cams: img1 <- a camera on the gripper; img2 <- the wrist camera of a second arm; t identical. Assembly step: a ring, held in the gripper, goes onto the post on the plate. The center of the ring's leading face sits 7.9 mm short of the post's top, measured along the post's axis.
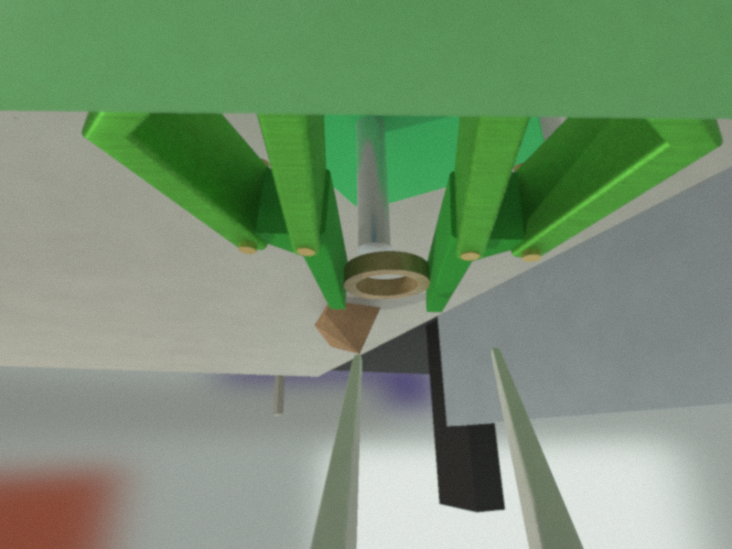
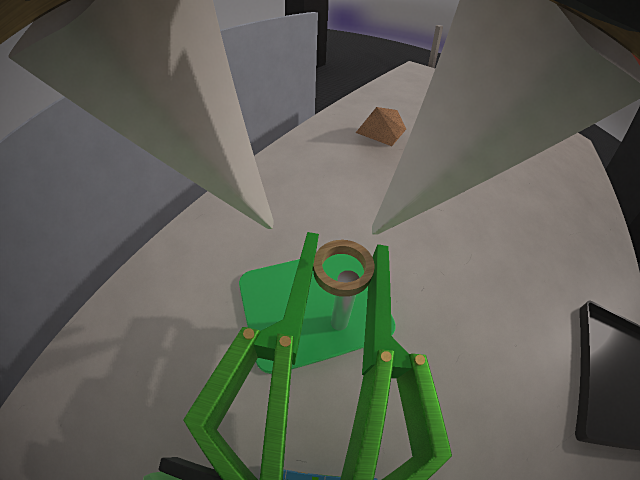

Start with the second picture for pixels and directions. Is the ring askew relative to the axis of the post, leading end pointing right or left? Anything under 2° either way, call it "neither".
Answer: neither

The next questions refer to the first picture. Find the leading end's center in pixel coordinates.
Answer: [386, 268]

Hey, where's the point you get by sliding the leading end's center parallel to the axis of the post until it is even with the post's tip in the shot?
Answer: [385, 248]

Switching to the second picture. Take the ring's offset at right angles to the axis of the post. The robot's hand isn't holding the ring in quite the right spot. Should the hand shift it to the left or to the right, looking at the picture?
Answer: It should shift it to the right.

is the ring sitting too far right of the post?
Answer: no

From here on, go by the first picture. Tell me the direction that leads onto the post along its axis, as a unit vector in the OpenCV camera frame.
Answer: [-0.02, -0.93, 0.36]

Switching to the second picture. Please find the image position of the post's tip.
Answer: [348, 279]

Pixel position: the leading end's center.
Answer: [342, 271]

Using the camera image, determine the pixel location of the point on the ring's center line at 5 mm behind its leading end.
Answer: [343, 265]

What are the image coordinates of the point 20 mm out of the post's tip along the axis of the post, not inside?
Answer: [353, 258]

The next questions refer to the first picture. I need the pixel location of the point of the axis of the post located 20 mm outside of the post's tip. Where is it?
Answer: [376, 299]

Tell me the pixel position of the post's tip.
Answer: [374, 249]

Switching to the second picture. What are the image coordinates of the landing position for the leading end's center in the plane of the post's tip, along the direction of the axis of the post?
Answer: [341, 278]

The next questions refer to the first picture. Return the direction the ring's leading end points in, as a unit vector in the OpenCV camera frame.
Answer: [-0.01, -0.93, 0.37]
